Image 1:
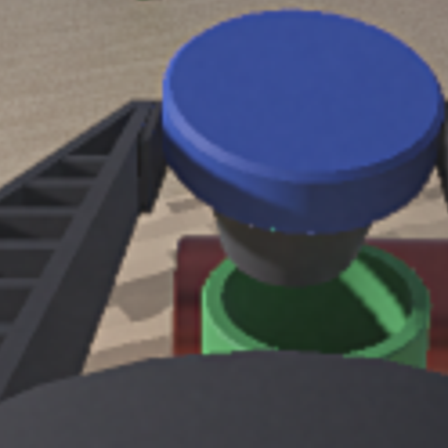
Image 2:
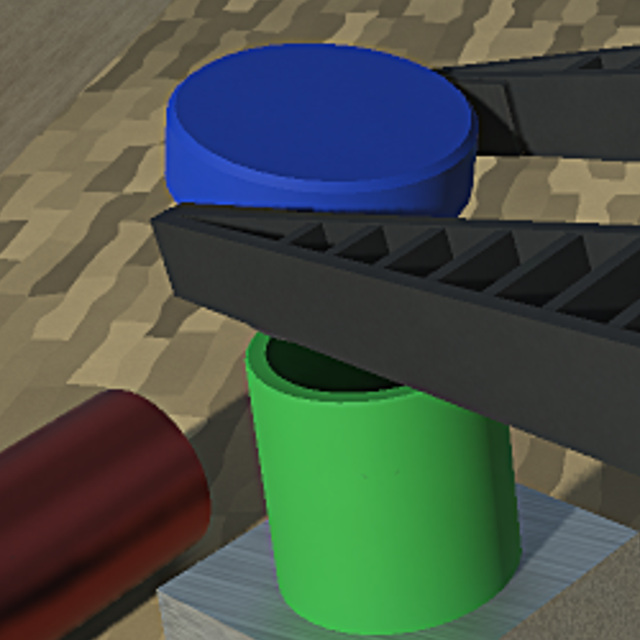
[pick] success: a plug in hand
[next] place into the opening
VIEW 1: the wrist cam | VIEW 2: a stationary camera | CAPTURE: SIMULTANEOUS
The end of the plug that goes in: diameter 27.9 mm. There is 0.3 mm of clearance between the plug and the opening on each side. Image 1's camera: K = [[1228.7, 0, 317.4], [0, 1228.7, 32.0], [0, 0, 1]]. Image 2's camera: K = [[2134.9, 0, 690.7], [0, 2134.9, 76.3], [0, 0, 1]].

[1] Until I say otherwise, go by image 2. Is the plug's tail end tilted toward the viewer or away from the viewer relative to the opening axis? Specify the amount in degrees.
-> 7° toward
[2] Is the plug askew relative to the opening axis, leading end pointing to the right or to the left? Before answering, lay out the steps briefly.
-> Leading end at (312,298)
20 mm back along its center line: (321,167)
If it were straight, that would be at (294,161)
The difference has a component of 26.2 px to the right
At about 7.89 px/mm, that's 26.2 / 7.89 = 3.3 mm
Its tail end leans asin(3.3 / 20) = 9° that way, so its leading end points to the left
Final answer: left
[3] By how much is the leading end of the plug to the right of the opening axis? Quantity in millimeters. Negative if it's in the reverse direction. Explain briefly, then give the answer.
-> Leading end at (312,298), opening at (373,338)
Gap along the axis ≈ 6.4 mm
Pushed straight in, it lands at (318,341)
Its miss has a component of 54.5 px to the left
Scale that way ≈ 7.59 px/mm
Offset = 54.5 / 7.59 = 7.2 mm
Final answer: -7.2
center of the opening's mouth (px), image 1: (317,295)
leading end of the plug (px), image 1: (290,235)
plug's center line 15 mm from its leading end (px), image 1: (297,159)
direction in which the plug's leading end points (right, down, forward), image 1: [-0.08, 0.82, 0.56]
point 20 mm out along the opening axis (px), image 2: (356,203)
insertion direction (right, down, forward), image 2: [0.05, 0.93, 0.37]
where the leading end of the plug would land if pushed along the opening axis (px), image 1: (289,271)
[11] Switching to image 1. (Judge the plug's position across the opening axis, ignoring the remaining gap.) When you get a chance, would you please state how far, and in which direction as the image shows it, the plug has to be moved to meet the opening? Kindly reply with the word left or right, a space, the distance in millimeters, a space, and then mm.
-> right 4.3 mm
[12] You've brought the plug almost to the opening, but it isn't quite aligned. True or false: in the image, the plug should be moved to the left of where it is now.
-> False
